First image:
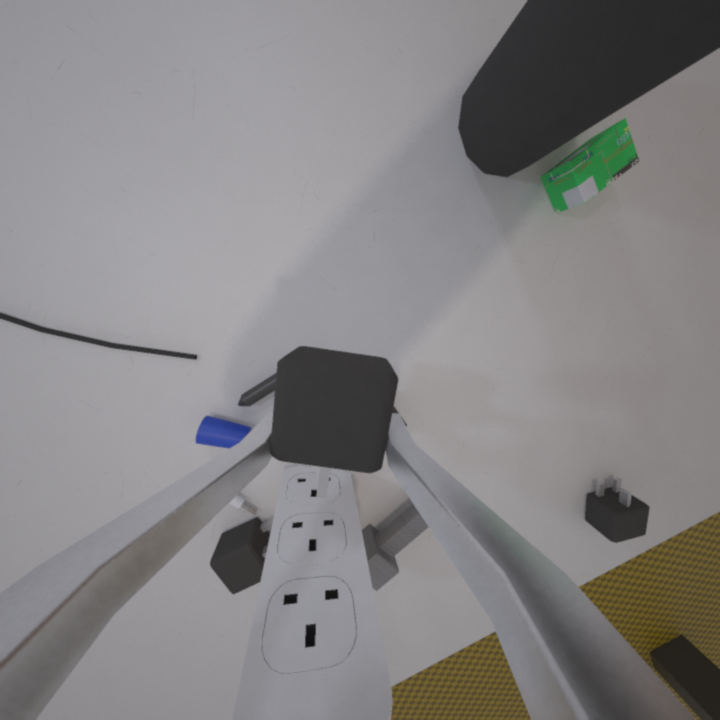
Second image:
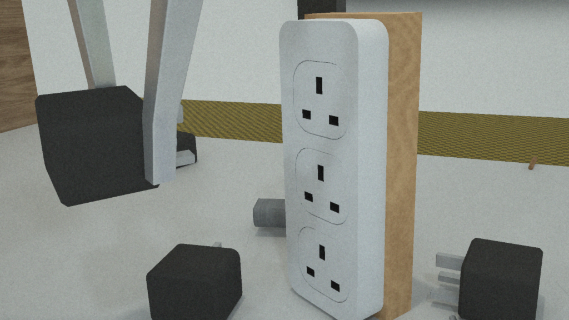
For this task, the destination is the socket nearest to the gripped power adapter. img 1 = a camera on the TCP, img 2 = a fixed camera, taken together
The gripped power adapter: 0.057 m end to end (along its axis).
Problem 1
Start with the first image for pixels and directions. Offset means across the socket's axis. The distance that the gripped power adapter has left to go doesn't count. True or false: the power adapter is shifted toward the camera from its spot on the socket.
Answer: False
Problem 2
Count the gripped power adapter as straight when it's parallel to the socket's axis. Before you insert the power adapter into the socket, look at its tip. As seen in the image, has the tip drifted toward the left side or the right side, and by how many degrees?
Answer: The left side, 6 degrees
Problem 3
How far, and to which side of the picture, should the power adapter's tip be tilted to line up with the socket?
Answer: 6° to the right
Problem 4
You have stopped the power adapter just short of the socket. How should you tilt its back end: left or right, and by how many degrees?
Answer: Left, 6°
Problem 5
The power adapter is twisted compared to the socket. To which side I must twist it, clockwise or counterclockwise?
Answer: Counterclockwise
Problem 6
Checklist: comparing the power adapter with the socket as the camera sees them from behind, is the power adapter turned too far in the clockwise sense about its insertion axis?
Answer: Yes
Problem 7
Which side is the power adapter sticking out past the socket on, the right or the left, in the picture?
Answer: right
